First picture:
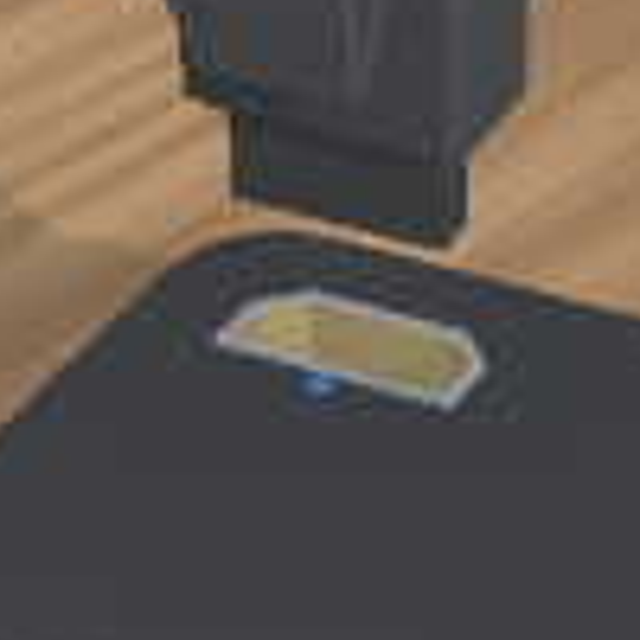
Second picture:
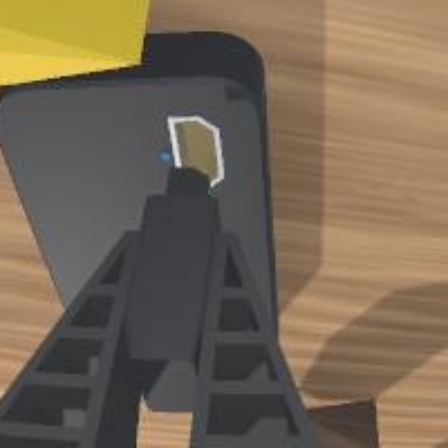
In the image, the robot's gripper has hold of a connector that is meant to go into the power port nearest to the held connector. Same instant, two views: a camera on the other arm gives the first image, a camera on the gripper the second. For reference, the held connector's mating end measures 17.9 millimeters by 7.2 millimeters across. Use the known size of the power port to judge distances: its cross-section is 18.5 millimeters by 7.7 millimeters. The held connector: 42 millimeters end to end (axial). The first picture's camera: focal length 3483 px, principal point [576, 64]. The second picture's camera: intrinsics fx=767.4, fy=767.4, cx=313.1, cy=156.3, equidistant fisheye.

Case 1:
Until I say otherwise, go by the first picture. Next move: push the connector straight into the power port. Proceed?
Yes. It's lined up and straight, so push it straight in.
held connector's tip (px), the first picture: [358, 203]
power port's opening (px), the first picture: [358, 342]
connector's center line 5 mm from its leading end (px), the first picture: [356, 147]
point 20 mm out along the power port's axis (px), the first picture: [357, 117]
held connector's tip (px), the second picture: [194, 198]
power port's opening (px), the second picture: [197, 154]
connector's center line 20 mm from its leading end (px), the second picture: [183, 280]
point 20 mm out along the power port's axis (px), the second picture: [190, 228]
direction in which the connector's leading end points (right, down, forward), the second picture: [0.00, -0.70, 0.72]
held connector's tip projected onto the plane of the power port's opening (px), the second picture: [198, 154]
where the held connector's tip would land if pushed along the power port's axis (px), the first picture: [358, 341]
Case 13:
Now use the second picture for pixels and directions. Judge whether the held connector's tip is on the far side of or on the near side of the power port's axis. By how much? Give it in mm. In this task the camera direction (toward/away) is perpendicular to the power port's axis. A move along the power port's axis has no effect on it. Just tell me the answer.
0.2 mm to the near side
